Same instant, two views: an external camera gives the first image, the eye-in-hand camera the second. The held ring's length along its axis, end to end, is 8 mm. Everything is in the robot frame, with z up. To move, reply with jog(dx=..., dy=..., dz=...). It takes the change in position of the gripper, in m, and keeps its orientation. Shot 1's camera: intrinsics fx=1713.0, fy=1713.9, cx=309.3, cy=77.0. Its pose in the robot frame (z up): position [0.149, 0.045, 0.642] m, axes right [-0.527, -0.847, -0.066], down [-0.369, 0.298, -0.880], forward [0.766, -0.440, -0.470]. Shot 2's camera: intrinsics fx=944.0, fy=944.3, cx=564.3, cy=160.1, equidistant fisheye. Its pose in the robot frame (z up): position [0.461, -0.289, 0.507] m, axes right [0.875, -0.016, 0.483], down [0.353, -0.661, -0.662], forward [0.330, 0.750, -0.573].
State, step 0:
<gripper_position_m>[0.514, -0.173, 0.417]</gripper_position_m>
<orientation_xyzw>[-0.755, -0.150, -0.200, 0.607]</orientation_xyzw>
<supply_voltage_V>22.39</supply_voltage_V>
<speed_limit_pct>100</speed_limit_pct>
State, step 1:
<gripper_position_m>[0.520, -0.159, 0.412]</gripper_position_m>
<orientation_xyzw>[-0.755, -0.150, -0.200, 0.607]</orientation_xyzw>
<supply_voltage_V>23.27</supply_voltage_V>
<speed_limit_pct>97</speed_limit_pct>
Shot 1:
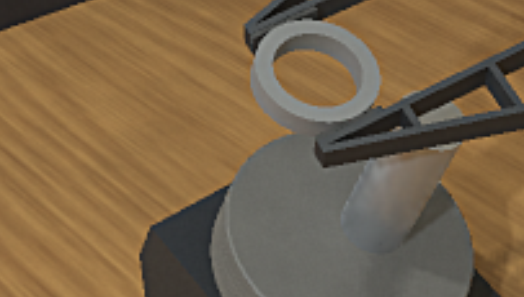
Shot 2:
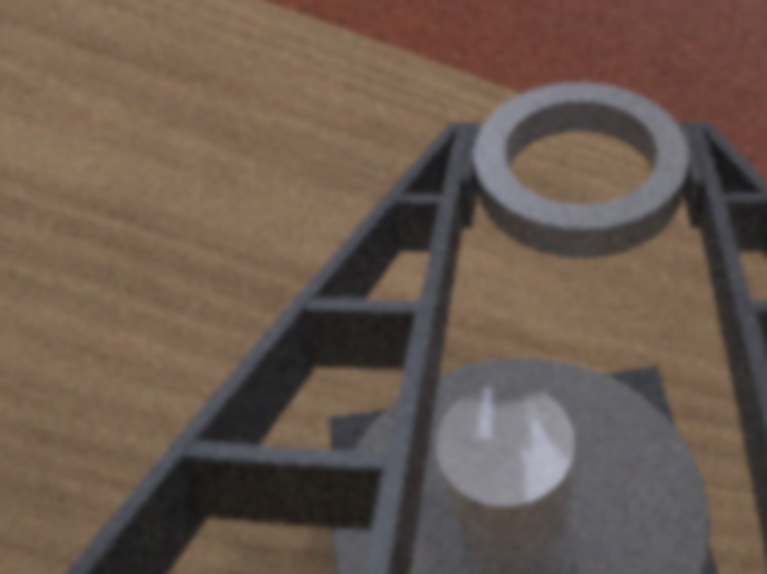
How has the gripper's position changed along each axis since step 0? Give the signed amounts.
[0.006, 0.014, -0.005]

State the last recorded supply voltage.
23.27 V
